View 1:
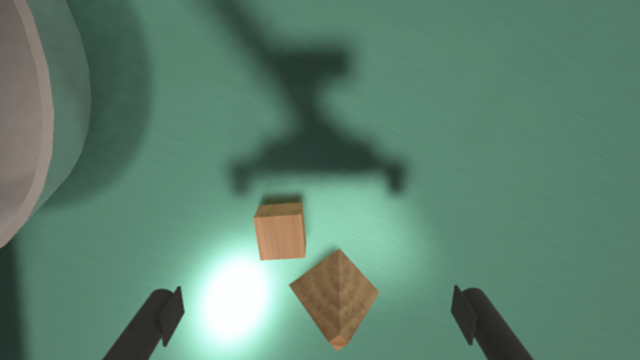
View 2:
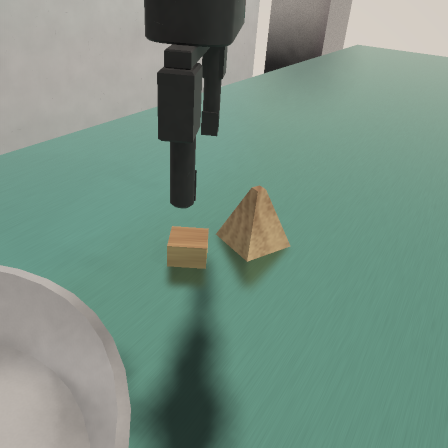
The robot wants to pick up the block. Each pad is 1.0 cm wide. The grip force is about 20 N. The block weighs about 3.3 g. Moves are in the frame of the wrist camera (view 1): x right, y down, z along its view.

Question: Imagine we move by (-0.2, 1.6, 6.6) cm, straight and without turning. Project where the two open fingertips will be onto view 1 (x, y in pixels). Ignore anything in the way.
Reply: (230, 285) and (397, 284)

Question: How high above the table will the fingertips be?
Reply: -0.7 cm

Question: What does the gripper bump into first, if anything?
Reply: The table

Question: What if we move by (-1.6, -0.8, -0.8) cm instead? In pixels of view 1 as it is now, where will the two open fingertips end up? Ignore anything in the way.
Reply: (118, 281) and (410, 280)

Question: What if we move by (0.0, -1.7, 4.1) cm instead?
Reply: (220, 228) and (415, 227)

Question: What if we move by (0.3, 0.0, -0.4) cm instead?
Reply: (186, 304) and (466, 303)

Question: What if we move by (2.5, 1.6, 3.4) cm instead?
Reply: (274, 308) and (478, 307)
